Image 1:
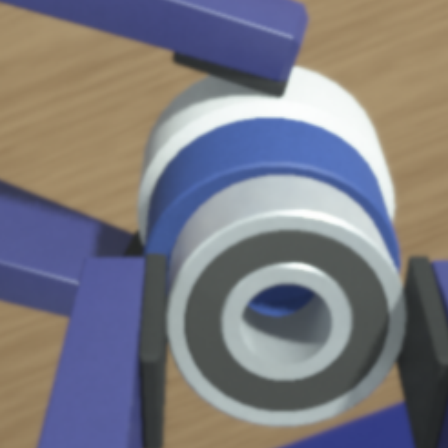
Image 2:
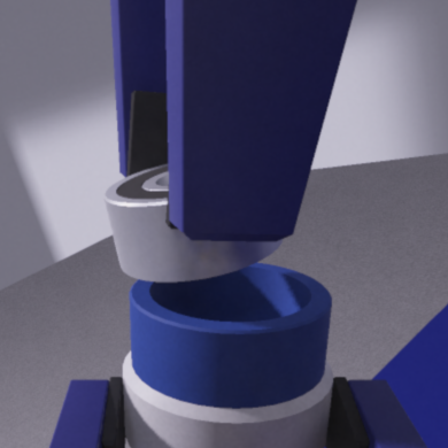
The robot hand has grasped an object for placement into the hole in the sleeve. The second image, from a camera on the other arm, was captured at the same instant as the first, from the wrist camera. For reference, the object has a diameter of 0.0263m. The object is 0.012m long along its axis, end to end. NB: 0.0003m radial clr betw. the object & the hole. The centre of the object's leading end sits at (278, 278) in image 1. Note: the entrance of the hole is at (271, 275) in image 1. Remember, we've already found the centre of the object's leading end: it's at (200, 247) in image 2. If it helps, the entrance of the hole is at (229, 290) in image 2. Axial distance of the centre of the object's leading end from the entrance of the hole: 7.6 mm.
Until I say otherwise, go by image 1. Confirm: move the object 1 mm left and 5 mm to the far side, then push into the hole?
Not yet. Swing the object's back end 11° to the far side, pivoting on its leading end. Then make that move, and slide it straight in.
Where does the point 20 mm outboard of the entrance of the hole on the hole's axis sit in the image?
(281, 381)
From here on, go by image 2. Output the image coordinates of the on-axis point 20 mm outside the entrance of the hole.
(234, 168)
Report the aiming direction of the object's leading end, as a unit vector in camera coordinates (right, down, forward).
[0.19, 0.89, 0.42]
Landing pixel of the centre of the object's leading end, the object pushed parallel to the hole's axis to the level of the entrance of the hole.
(199, 292)
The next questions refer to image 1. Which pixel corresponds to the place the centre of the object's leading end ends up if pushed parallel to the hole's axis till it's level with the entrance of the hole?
(274, 242)
